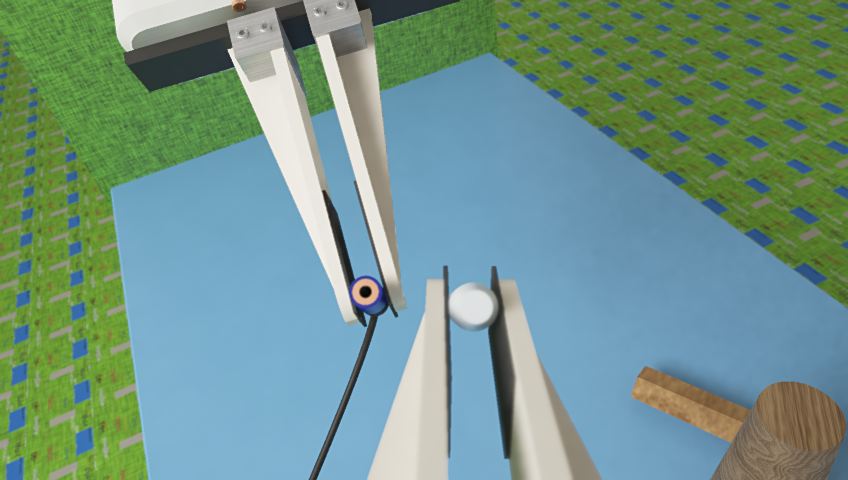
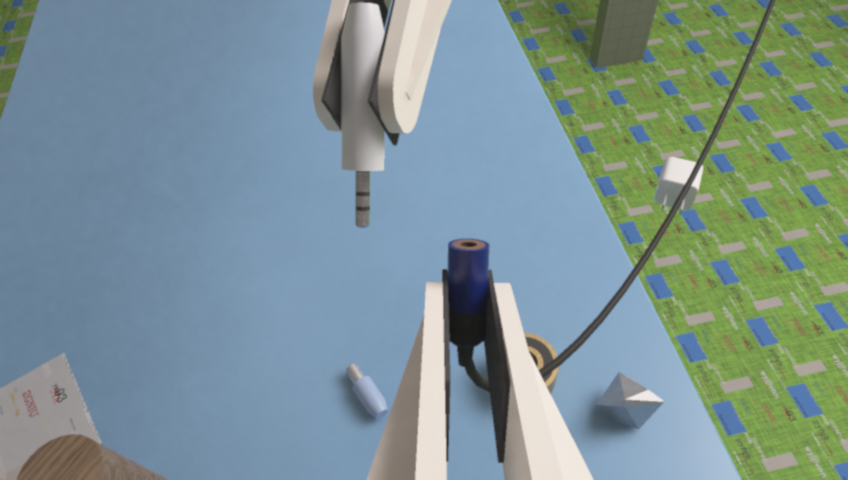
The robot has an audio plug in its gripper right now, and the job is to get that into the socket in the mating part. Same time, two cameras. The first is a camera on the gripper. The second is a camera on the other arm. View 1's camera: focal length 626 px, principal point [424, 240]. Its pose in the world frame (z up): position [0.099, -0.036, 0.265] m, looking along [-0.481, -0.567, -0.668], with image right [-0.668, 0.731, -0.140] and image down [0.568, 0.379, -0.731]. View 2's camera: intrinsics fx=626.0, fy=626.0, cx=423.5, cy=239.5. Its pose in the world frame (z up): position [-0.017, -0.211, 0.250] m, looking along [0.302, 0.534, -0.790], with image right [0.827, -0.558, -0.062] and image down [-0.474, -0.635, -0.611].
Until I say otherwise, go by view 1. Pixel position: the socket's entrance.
[365, 291]

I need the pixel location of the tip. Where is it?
[463, 306]

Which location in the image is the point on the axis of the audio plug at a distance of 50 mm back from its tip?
[475, 307]

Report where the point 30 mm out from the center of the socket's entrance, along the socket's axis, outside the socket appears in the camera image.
[349, 274]

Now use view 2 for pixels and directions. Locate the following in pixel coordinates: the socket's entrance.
[468, 244]

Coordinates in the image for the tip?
[362, 226]

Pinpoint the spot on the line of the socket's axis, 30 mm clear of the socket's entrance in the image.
[473, 108]

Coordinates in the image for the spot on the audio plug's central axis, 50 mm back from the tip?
[363, 11]

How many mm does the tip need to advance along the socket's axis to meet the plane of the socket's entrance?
0.2 mm

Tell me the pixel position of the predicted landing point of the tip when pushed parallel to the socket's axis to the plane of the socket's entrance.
[362, 227]

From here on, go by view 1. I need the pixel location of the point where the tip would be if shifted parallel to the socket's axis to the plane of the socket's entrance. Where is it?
[463, 306]

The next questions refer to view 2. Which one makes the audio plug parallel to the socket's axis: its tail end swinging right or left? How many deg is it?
left, 1.0°

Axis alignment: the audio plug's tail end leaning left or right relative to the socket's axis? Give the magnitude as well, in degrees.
right, 1.0°

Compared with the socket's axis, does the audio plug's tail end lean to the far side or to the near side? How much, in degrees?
far side, 6.9°

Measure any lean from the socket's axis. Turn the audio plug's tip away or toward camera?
away

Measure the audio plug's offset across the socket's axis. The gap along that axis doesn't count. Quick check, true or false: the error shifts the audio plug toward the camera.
False

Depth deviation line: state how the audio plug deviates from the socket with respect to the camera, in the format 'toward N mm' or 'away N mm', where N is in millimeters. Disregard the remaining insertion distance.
away 12.9 mm

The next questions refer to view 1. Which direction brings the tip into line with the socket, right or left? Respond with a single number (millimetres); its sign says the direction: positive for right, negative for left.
-27.7

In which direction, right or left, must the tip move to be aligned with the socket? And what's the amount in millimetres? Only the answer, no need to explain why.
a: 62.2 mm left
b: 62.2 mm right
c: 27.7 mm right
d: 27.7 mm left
d

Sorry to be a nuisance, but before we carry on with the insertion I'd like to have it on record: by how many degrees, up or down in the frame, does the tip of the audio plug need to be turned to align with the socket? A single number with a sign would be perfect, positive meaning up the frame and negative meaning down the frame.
-6.8°

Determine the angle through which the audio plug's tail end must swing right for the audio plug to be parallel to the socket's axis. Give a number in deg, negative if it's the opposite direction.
-1.2
